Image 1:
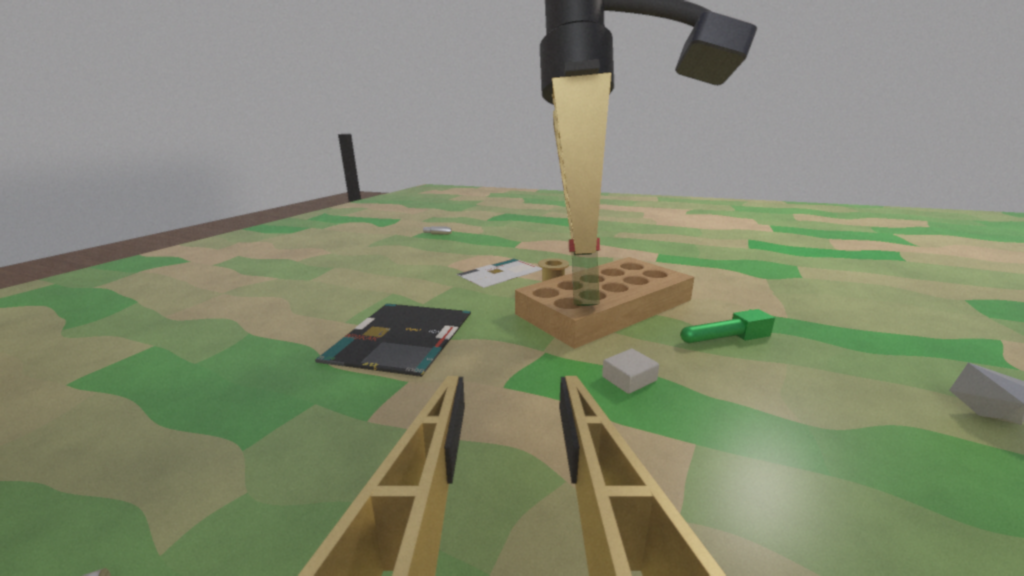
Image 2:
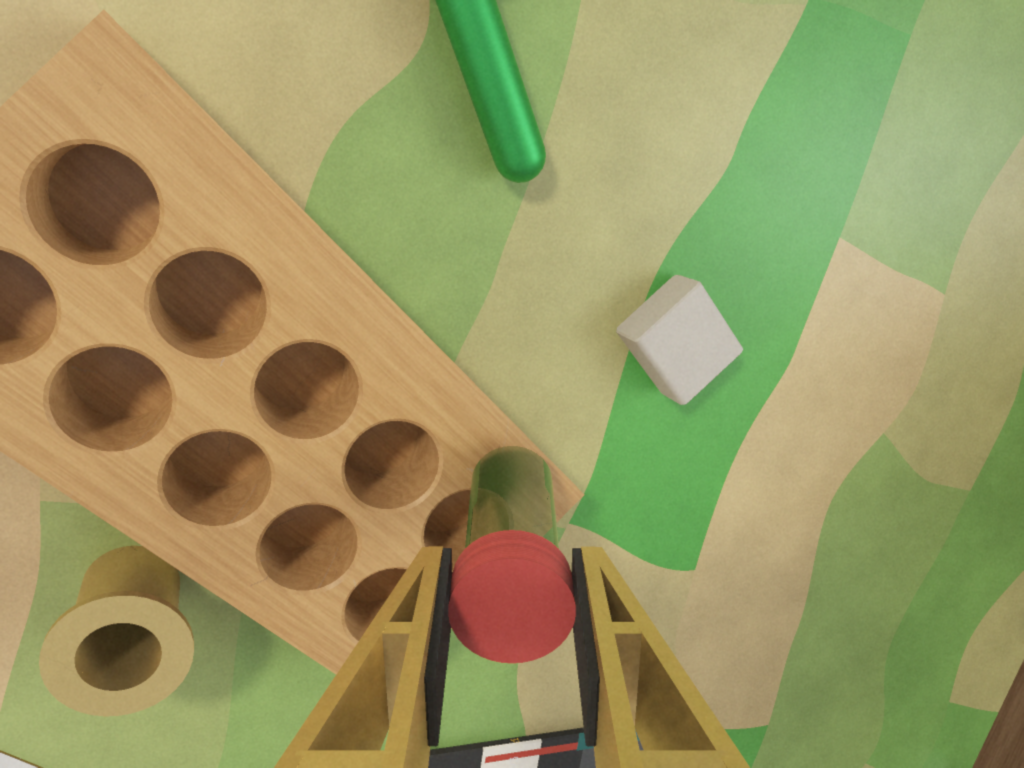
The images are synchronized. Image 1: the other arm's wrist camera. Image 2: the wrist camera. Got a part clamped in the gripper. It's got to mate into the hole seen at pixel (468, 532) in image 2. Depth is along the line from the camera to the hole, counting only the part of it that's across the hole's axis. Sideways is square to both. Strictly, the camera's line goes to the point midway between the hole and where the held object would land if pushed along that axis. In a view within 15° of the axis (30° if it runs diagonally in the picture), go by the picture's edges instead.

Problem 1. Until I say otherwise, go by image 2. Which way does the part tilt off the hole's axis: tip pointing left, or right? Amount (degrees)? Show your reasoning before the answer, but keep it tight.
Tip at (511,480)
50 mm back along its center line: (511,605)
If it were straight, that would be at (598,582)
The difference has a component of 83.4 px left
At about 5.15 px/mm, that's 83.4 / 5.15 = 16.2 mm
Its back end leans asin(16.2 / 50) = 19° that way, so its tip points right
Final answer: Right, 19°
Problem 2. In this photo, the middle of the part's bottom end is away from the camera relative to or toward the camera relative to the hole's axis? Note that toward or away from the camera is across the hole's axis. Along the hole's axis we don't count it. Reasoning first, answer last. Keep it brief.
Image 2: tip at (511,480), hole at (468,532)
Image 1: tip at (586,304), hole at (567,302)
Let g be the gap along the axis, d the offset away from image 2's camera, and s the offset to the right in image 2
s ≈ 16.8 mm
In image 2 it looks -4.9 mm out along the axis: 0.54 g + 0.84 d - 0.06 s = -4.9
In image 1 it looks -1.1 mm out along the axis: 0.91 g - 0.22 d - 0.34 s = -1.1
Solving: g = 3.4 mm, d = -6.8 mm
Final answer: Toward
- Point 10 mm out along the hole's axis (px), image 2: (479,550)
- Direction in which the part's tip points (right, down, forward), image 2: [0.00, -0.37, 0.93]
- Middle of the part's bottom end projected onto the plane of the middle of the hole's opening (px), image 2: (507,474)
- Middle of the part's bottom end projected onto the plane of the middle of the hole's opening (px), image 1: (586,308)
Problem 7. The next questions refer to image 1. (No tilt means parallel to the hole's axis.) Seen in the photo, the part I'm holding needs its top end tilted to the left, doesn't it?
No
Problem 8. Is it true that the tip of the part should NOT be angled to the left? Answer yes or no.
no
